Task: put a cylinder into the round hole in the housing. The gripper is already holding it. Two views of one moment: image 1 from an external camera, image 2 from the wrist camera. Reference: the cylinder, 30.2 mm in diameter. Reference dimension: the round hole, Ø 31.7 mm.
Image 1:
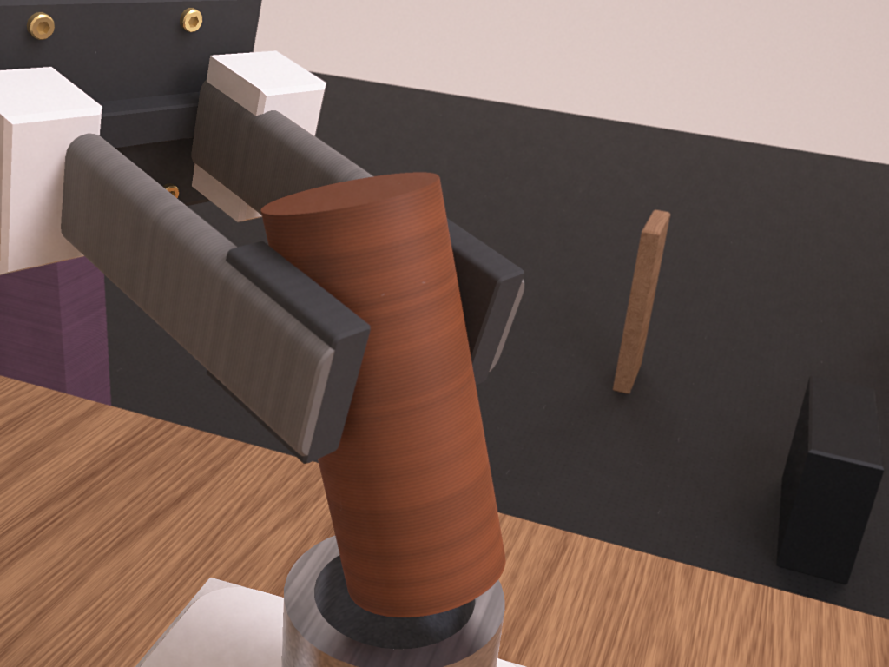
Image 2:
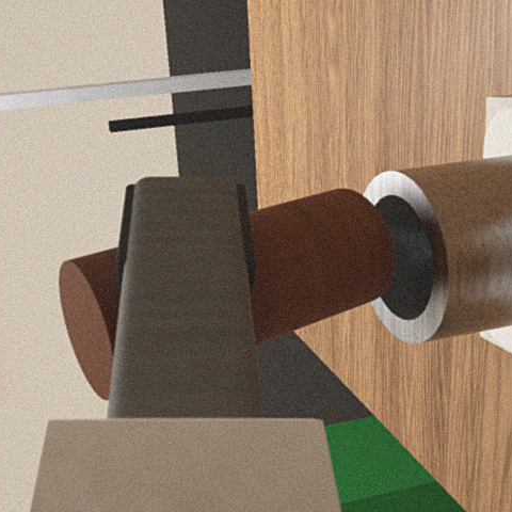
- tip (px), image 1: (426, 570)
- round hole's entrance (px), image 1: (395, 592)
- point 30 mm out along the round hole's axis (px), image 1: (406, 461)
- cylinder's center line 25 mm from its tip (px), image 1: (402, 449)
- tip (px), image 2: (349, 245)
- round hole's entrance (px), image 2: (396, 257)
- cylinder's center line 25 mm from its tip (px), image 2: (270, 271)
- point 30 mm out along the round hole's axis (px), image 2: (283, 275)
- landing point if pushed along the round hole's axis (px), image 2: (383, 240)
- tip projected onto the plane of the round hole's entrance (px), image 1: (422, 610)

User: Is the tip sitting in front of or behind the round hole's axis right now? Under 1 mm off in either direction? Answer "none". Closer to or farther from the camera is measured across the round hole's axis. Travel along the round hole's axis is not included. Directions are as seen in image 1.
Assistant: in front

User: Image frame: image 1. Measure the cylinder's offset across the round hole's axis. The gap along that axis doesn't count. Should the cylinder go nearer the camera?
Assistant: No

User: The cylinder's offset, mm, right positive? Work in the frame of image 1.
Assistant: 5.6 mm

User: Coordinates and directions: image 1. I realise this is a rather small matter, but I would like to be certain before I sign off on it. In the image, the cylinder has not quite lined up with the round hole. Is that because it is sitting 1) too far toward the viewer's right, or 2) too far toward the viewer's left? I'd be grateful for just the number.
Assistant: 1

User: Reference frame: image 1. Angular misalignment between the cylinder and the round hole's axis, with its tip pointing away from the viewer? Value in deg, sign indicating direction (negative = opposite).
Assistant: -7

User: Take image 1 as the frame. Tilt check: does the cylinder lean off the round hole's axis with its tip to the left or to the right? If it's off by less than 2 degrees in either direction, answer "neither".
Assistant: right

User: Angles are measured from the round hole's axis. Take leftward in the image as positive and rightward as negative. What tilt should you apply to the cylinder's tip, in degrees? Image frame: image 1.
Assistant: 15°
